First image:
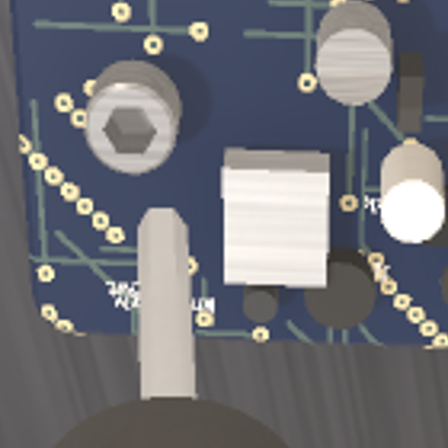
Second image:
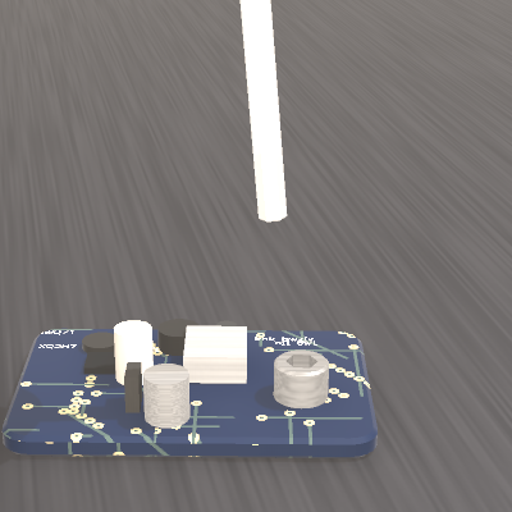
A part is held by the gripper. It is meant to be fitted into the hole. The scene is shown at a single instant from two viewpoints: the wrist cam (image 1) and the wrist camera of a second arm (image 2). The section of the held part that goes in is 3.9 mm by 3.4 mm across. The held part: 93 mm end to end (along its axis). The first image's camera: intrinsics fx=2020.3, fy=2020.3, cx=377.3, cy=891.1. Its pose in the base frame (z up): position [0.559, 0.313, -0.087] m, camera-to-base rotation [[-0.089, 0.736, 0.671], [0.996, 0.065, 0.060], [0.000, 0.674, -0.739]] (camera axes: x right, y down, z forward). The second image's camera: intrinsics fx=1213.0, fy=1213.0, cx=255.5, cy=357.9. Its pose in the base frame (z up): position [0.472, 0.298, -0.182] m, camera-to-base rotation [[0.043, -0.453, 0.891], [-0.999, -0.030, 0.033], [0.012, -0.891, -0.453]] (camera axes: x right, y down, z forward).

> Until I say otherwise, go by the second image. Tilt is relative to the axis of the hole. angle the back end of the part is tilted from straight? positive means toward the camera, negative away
-4°
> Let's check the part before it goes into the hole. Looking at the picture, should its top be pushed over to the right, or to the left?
Right
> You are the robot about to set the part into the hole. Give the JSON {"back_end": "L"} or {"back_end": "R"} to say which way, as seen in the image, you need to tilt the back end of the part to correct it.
{"back_end": "R"}
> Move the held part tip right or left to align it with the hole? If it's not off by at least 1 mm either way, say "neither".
right
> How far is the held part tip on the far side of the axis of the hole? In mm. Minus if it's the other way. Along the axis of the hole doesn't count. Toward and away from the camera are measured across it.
-1.8
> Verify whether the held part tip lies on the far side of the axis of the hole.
no
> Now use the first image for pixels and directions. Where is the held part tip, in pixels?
[162, 226]
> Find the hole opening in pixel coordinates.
[129, 130]
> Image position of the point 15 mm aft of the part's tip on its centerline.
[165, 328]
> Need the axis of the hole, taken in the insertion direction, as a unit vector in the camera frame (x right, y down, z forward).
[0.00, -0.67, 0.74]
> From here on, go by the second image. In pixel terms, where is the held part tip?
[273, 218]
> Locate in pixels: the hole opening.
[301, 361]
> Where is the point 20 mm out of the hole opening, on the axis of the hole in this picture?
[305, 233]
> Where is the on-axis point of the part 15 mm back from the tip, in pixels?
[264, 109]
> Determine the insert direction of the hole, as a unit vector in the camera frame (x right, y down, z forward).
[-0.01, 0.89, 0.45]
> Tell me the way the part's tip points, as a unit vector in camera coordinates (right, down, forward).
[0.08, 0.92, 0.38]
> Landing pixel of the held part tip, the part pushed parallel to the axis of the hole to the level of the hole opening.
[270, 365]
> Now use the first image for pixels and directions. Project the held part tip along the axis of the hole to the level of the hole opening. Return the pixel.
[182, 114]
